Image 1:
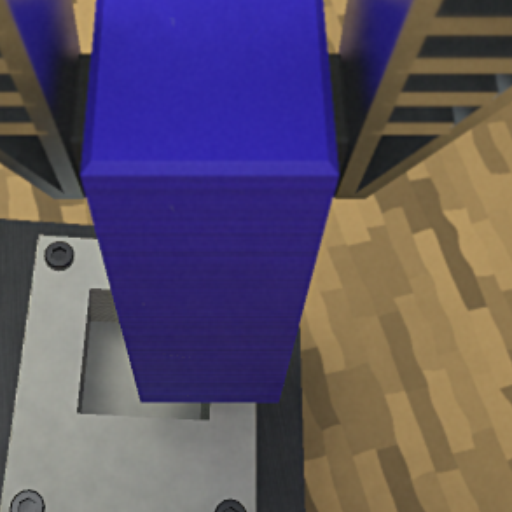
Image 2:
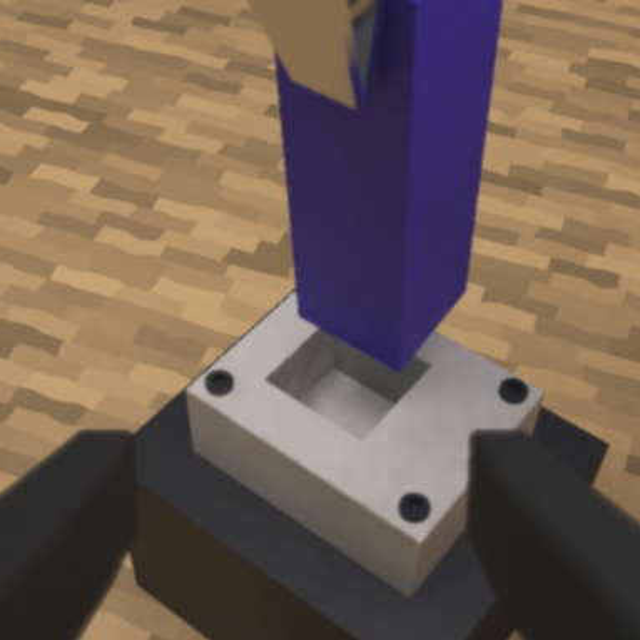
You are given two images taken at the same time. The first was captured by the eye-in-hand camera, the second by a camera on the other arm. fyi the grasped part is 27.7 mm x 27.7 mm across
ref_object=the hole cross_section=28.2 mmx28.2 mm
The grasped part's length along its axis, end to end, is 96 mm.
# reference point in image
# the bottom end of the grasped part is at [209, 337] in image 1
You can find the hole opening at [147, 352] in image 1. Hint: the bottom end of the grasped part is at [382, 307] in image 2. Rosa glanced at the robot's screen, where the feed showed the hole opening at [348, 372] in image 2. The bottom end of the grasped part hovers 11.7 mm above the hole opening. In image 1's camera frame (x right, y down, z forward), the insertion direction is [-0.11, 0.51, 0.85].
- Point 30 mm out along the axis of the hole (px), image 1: [155, 302]
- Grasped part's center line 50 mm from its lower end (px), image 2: [385, 143]
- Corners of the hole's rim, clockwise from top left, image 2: [263, 379], [336, 310], [432, 365], [362, 441]
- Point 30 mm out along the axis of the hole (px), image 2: [355, 281]
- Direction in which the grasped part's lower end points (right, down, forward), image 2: [0.05, 0.54, 0.84]
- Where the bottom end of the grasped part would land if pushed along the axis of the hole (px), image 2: [378, 341]
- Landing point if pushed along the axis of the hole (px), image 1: [203, 354]
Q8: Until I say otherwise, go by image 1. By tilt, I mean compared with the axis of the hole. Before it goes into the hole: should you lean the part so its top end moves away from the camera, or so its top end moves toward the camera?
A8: away
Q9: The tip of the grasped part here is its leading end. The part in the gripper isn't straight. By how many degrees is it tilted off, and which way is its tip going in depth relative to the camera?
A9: 2°, tip away from the camera
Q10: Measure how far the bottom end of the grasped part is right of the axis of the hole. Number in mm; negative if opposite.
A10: 12
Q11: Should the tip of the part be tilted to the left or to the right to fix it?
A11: The tip should be tilted to the left.
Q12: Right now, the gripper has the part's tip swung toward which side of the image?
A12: Right
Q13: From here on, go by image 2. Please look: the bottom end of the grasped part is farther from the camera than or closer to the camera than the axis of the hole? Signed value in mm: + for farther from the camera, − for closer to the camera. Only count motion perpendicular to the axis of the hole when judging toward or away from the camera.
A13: 11
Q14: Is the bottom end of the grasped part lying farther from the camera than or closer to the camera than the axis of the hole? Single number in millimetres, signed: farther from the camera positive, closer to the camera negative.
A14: 11
